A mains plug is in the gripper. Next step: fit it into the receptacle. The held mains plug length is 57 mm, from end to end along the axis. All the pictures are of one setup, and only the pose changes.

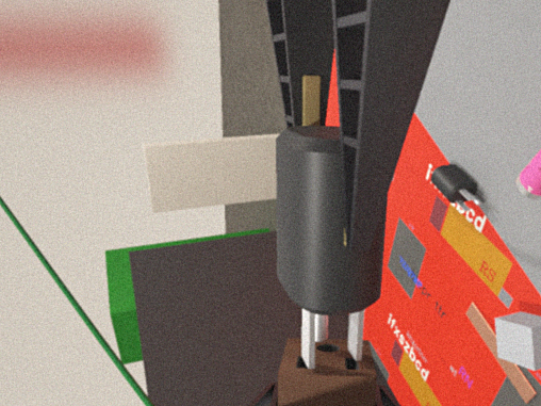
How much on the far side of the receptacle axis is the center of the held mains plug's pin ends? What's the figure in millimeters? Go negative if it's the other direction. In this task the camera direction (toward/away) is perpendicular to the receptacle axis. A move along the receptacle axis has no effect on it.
-1.7
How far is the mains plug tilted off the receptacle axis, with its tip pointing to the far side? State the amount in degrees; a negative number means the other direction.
+10.7

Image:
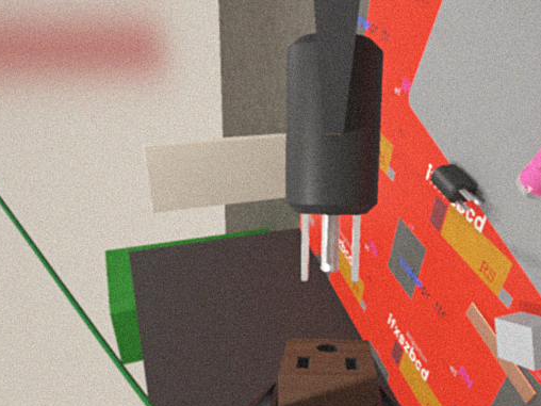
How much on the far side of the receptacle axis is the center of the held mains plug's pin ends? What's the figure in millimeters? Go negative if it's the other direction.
0.0
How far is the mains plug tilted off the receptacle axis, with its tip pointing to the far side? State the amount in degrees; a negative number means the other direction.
0.0

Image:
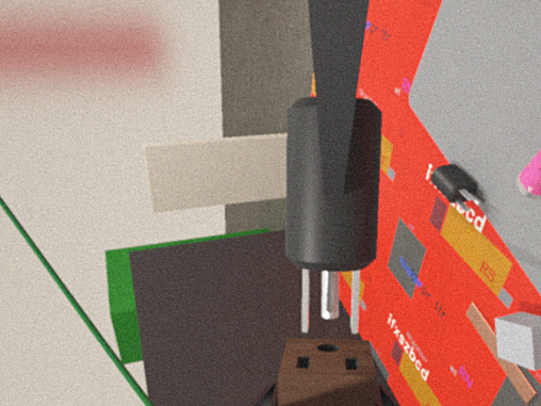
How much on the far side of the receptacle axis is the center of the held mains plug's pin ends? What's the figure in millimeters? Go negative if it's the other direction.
0.0
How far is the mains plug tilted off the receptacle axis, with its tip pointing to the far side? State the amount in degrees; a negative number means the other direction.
0.0

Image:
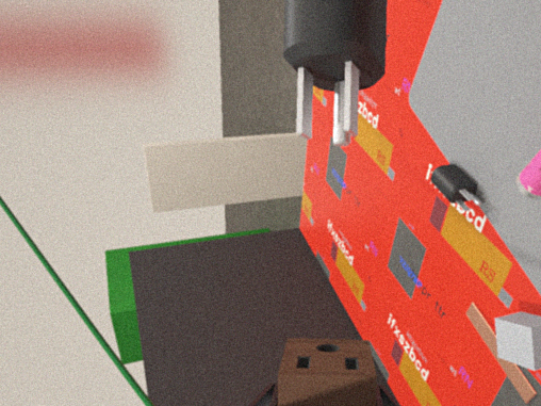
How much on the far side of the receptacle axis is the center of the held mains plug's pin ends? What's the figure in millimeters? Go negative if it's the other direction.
+5.1
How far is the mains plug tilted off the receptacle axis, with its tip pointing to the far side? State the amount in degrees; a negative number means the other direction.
-9.7

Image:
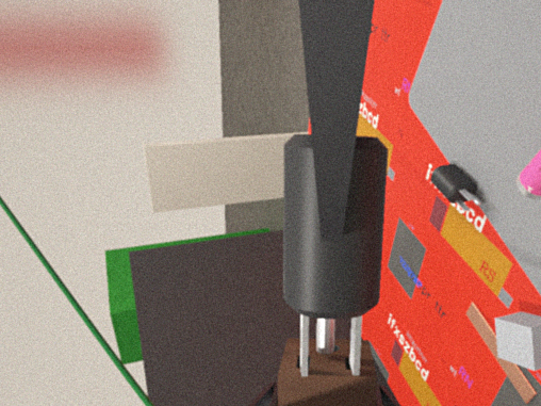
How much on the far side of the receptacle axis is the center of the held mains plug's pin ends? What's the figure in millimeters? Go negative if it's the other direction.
-6.4
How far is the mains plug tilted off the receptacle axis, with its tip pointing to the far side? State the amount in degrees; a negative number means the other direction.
+4.8
